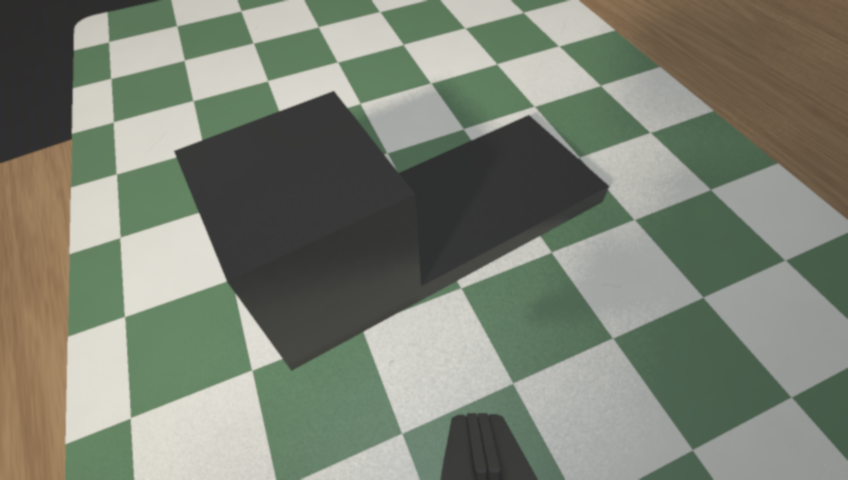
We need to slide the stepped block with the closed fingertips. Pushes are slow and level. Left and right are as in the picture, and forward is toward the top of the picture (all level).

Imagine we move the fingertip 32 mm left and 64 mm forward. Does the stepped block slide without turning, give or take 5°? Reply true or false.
true

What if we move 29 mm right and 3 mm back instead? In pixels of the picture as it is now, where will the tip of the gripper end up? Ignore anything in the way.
[598, 436]

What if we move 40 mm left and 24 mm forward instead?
[328, 334]

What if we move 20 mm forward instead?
[472, 345]
